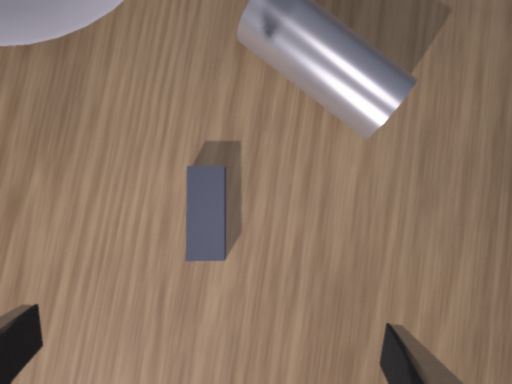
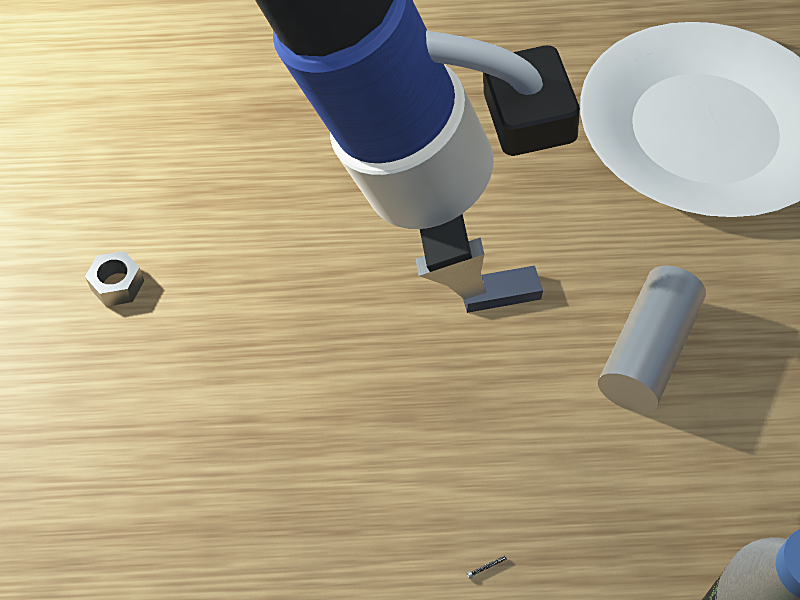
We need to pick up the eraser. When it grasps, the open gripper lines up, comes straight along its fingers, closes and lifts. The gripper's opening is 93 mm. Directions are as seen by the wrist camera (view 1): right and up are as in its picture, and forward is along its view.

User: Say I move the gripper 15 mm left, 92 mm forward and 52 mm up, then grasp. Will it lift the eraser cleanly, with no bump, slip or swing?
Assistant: No.

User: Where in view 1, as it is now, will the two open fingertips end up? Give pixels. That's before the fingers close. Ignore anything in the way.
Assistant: (117, 162) and (292, 172)

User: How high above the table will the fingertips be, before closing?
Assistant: 21 mm
